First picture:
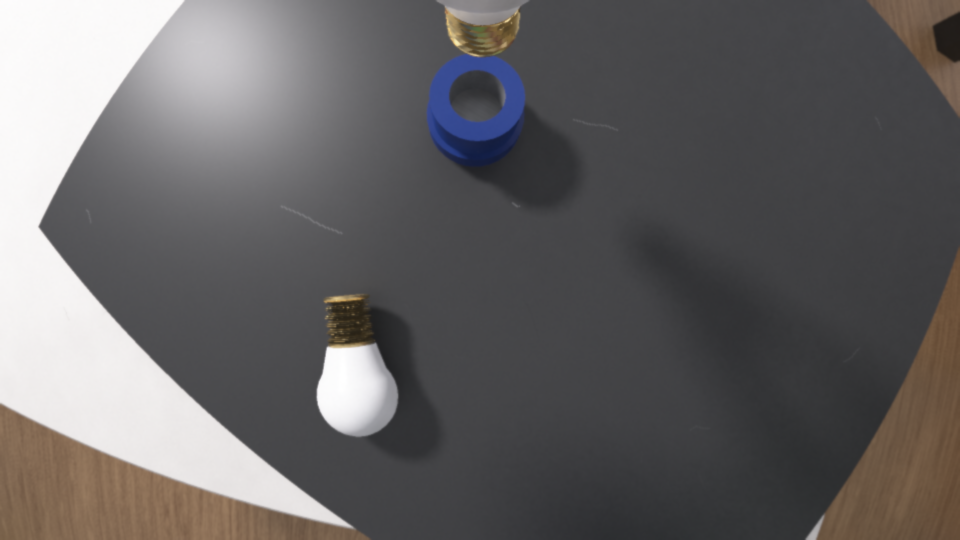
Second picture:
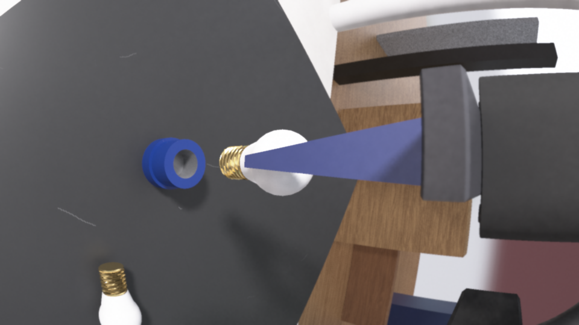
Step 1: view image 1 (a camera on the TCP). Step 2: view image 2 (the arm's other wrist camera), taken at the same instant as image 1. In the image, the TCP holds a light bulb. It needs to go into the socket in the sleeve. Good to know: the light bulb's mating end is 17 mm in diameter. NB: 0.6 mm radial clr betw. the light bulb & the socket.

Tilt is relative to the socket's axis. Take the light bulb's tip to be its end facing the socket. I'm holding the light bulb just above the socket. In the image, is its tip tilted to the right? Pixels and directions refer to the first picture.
Yes
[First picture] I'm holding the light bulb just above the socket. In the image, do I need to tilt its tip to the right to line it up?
No
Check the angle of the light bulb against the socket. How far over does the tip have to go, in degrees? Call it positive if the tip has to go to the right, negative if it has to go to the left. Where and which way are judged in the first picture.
-3°
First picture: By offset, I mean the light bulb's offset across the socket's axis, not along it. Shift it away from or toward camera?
Toward
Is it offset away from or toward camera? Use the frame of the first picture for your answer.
Away
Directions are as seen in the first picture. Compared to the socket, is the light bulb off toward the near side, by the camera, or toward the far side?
Toward the far side, 1.1 mm.
